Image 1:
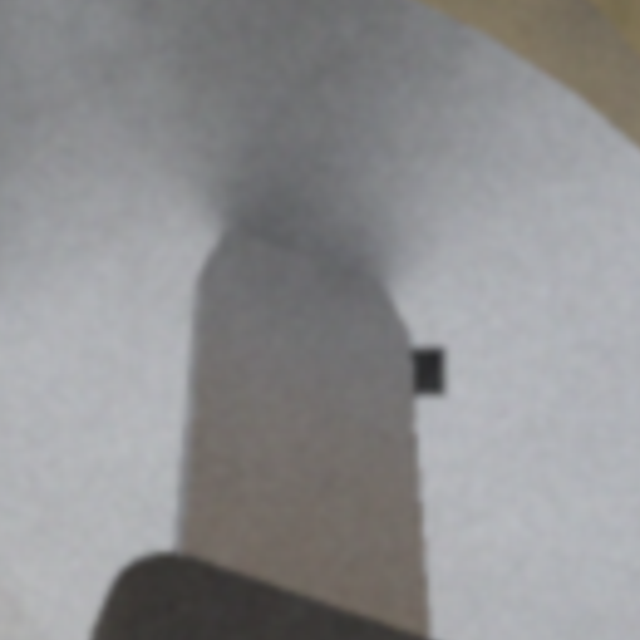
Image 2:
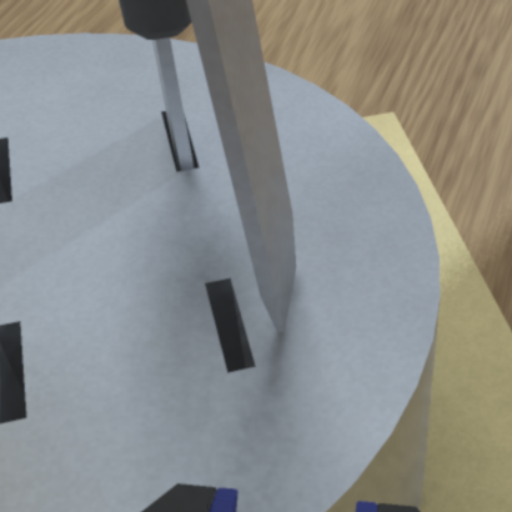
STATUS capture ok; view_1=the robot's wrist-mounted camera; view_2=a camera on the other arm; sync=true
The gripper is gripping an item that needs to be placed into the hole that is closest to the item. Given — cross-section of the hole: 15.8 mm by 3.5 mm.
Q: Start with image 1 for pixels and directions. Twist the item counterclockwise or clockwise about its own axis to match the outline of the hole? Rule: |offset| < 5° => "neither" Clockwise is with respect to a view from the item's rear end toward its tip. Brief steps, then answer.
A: Across its tip, its midline runs from [224, 233] to [381, 291]
Matched to the hole, that would run from [219, 262] to [387, 262]
So it's rolled about 21° clockwise
=> Counterclockwise
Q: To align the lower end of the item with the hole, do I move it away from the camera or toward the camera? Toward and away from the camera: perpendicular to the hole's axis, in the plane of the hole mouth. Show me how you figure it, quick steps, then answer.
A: Image 1: tip at [303, 262], hole at [330, 372]
Image 2: tip at [287, 298], hole at [229, 323]
Let g be the gap along the axis, d the offset away from image 1's camera, and s the offset to the right in image 1
s ≈ -1.7 mm
In image 1 it looks -7.4 mm out along the axis: 0.33 g + 0.94 d + 0.01 s = -7.4
In image 2 it looks 1.9 mm out along the axis: 0.68 g - 0.06 d - 0.73 s = 1.9
Solving: g = 0.3 mm, d = -7.9 mm
=> Away
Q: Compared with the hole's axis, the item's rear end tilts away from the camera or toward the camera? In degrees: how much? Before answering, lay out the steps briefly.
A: If it were straight, the item would be seen about 18° from end-on
It's seen about 22° from end-on
Its rear end leans 22 - 18 = 4° away from the camera, so its tip points toward the camera
=> Away, 4°
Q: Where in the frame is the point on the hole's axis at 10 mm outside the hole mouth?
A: [331, 423]
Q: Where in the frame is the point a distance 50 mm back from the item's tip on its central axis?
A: [301, 617]
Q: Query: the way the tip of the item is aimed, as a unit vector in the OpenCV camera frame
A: [0.00, -0.40, 0.92]
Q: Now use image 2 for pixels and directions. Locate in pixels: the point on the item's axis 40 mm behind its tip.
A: [224, 8]
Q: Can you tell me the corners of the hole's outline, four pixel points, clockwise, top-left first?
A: [204, 283], [230, 277], [255, 366], [227, 373]
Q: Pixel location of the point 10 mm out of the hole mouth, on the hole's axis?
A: [219, 265]
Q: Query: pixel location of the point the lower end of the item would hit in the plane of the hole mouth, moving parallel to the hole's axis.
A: [287, 300]
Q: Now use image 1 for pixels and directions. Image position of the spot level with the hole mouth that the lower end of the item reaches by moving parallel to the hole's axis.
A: [303, 261]
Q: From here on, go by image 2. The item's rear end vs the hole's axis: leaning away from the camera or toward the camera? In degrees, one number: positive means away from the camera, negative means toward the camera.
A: 0
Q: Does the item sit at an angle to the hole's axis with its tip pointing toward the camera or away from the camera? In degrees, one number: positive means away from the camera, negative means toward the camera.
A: 0
